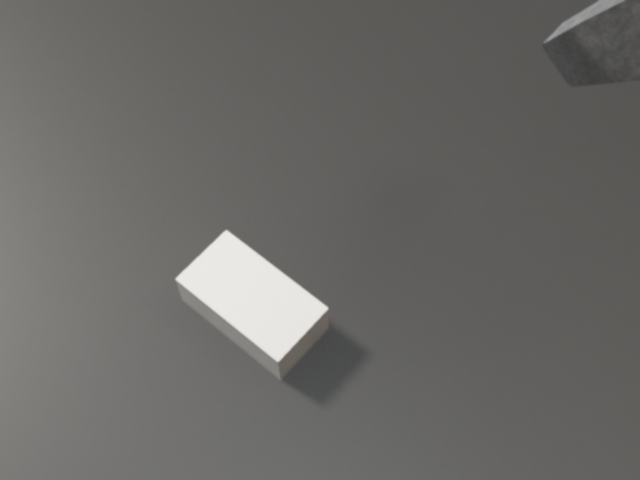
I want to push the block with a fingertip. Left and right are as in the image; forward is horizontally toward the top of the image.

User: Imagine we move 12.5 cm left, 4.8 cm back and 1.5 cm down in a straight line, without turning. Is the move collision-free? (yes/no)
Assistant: yes
